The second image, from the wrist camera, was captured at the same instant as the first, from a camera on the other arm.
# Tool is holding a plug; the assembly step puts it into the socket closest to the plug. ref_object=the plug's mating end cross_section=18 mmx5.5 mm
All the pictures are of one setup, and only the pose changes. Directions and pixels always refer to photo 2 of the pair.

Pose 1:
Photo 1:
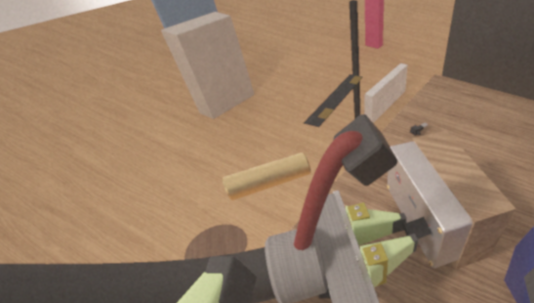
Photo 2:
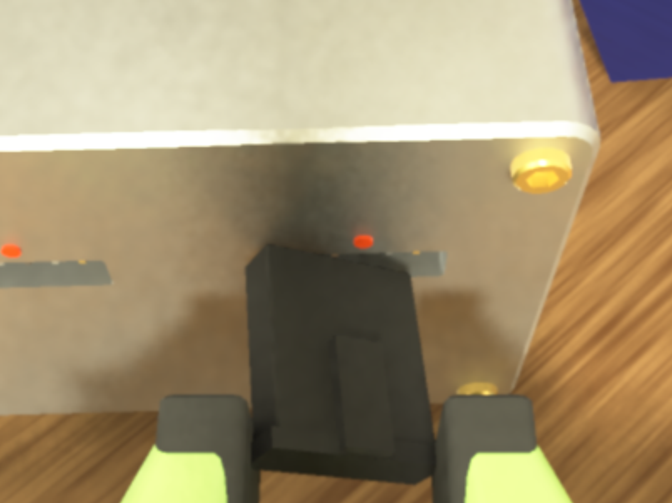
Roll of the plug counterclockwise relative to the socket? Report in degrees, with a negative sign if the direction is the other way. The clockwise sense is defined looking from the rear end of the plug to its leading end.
-30
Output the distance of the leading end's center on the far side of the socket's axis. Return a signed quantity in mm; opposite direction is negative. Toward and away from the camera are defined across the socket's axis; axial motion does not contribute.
-1.2
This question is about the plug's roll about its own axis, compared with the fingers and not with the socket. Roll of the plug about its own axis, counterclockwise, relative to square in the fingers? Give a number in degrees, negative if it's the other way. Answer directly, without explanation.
-30
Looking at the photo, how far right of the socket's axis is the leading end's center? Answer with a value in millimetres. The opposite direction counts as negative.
-3.6
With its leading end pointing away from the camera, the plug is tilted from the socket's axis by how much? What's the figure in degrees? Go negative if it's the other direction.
0
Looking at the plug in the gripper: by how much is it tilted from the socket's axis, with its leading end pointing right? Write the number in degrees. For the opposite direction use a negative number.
-4

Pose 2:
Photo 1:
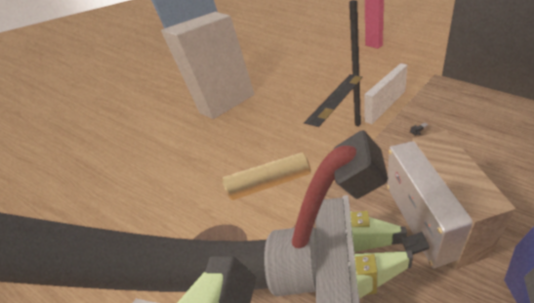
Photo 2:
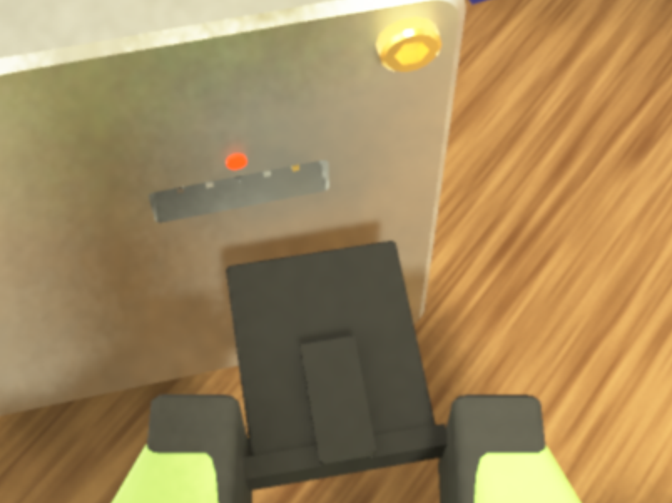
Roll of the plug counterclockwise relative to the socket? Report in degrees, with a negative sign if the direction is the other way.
0
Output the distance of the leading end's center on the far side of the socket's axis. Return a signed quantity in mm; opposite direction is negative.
8.5
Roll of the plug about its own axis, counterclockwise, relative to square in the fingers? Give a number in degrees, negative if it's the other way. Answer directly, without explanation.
-1
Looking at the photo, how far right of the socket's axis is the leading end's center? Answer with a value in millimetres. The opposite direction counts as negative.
5.5
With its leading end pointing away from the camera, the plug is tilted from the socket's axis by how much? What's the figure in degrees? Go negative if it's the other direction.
-7
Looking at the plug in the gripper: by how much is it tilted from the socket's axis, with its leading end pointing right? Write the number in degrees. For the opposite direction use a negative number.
3
